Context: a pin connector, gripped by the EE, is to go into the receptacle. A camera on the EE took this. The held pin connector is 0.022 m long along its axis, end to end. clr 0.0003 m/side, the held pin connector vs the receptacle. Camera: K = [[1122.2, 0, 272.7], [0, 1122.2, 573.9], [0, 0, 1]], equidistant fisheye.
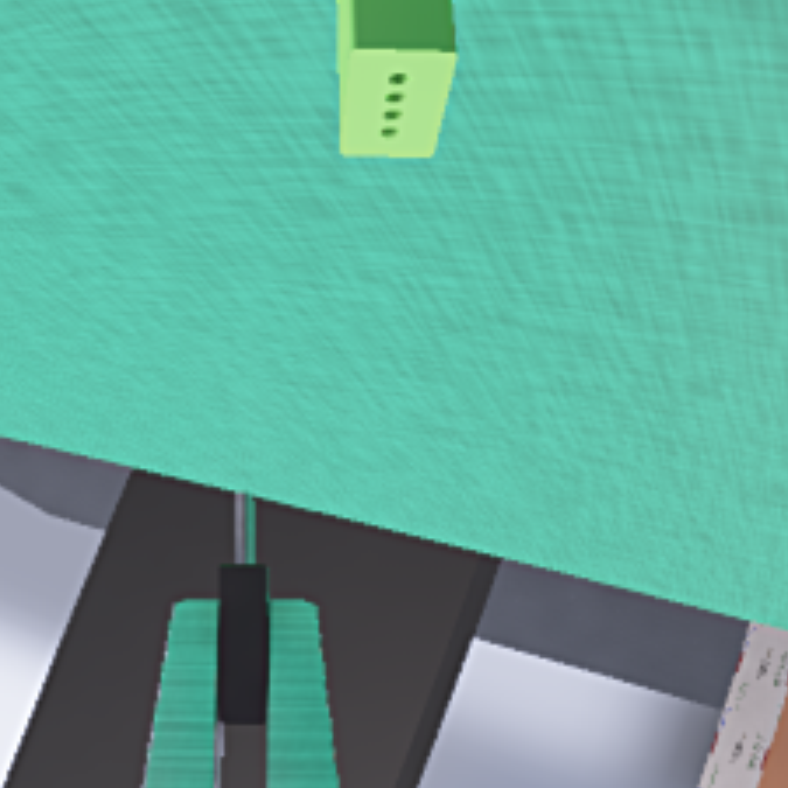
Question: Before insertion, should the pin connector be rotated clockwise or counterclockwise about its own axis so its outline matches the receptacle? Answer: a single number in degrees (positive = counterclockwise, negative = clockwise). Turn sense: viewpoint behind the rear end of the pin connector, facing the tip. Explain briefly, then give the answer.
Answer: Across its tip, its midline runs from (238, 496) to (252, 496)
Matched to the receptacle, that would run from (238, 496) to (252, 496)
So it's rolled about 0°
So: 0
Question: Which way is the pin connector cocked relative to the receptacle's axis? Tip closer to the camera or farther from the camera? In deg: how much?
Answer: Closer, 9°
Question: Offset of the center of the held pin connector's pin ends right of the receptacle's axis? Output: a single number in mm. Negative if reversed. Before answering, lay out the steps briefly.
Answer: Tip at (245, 496), receptacle at (395, 107)
Gap along the axis ≈ 41.2 mm
Pushed straight in, it lands at (250, 139)
Its miss has a component of 145.1 px left
Scale that way ≈ 9.23 px/mm
Offset = 145.1 / 9.23 = 15.7 mm
So: -15.7
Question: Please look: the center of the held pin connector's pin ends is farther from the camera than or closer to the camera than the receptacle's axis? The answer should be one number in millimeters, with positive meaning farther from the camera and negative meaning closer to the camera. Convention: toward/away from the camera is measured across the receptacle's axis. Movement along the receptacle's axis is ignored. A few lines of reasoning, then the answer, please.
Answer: Tip at (245, 496), receptacle at (395, 107)
Gap along the axis ≈ 41.2 mm
Pushed straight in, it lands at (250, 139)
Its miss has a component of 31.3 px farther from the camera
Scale that way ≈ 4.81 px/mm
Offset = 31.3 / 4.81 = 6.5 mm
So: 6.5
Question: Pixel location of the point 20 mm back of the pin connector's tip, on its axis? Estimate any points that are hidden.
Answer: (245, 697)
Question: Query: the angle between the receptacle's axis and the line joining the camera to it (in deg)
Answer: 57°
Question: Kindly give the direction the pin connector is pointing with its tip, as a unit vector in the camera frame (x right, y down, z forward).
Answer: [0.00, -1.00, 0.01]
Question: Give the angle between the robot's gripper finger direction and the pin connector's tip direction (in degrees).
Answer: 28°
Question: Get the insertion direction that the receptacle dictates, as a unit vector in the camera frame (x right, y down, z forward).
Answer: [0.01, -0.99, 0.16]
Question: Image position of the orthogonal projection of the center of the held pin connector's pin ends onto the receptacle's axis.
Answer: (407, 480)
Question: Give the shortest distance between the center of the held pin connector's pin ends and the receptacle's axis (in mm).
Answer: 17.0 mm
